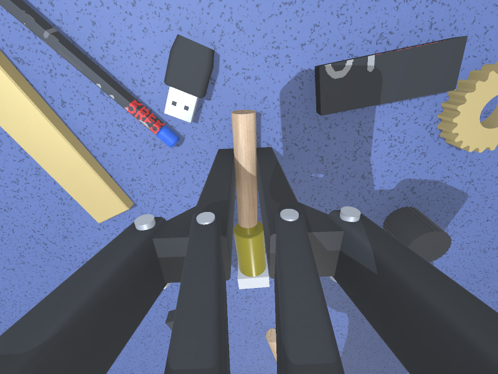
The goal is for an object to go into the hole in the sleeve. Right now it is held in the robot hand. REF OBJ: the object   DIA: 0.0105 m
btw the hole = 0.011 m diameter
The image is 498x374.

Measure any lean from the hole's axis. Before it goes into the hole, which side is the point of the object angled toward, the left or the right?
It's angled toward the left.
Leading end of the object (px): (247, 221)
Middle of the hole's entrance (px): (248, 227)
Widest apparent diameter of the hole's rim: 20 px
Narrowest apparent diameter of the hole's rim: 13 px
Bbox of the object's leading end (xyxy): [238, 216, 257, 228]
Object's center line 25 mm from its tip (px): (246, 181)
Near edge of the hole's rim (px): (249, 234)
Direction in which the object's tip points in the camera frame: [0.03, 0.88, 0.47]
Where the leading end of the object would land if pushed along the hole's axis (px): (248, 227)
